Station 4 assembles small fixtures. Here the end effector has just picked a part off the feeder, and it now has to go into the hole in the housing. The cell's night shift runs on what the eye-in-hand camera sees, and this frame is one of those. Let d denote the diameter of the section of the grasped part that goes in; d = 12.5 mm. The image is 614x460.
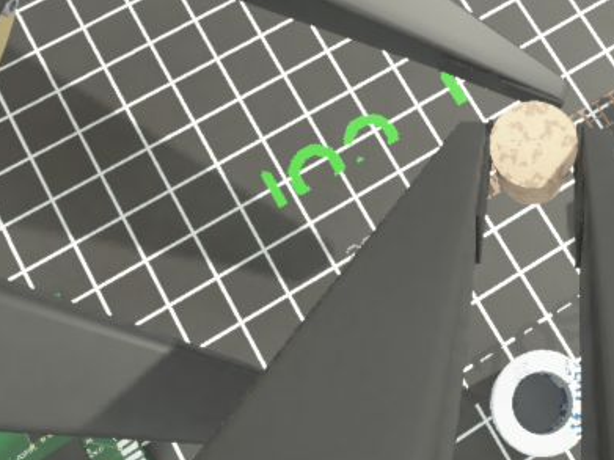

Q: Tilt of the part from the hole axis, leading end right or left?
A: right
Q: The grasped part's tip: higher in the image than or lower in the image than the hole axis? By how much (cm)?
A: higher, 3.84 cm
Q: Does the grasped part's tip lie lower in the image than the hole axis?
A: no
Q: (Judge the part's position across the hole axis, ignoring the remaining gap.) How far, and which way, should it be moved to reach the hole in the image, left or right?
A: 4.6 mm right
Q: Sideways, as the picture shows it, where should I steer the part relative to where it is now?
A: Further right
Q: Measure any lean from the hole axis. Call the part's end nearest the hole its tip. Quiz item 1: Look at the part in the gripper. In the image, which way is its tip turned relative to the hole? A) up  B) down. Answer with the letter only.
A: A
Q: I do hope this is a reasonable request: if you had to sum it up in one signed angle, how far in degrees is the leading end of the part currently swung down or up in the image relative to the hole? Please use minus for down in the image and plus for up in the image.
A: +4°
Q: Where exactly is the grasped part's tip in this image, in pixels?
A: (532, 172)
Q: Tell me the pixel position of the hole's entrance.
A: (542, 402)
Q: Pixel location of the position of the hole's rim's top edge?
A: (542, 370)
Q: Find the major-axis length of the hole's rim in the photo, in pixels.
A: 65 px
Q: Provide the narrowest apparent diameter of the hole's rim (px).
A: 61 px
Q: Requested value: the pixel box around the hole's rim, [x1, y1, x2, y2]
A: [511, 370, 573, 435]
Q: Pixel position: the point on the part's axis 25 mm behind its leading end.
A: (533, 144)
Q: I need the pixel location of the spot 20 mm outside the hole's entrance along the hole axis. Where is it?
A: (549, 402)
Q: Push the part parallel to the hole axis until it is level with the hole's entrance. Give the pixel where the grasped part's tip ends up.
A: (521, 217)
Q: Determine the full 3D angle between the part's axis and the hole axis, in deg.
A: 4°
